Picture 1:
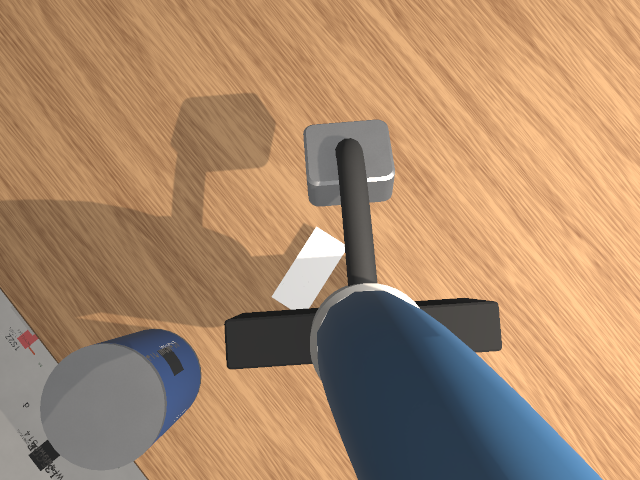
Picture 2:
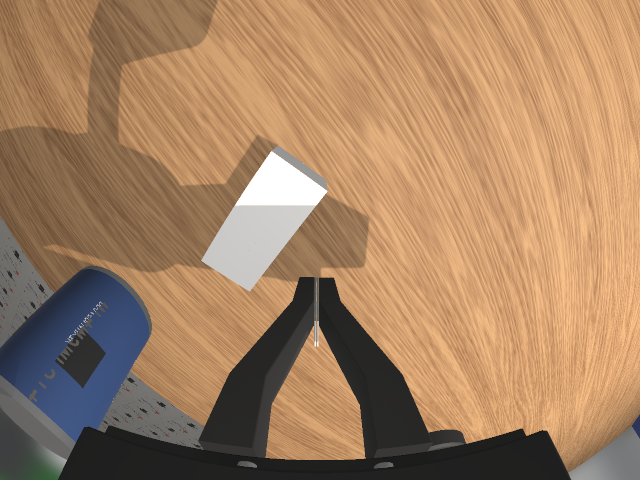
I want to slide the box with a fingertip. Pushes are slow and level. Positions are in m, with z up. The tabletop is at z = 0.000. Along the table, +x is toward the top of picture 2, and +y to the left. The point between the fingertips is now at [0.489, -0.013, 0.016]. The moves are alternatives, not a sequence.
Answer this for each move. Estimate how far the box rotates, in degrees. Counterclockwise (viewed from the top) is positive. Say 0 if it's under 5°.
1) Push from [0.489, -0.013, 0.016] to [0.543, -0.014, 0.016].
21
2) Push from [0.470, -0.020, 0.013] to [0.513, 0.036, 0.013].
-47
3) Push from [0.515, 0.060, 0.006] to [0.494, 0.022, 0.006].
44
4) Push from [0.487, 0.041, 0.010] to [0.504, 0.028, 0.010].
0
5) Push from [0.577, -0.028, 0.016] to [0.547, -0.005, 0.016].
0
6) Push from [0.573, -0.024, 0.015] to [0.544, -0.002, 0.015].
0
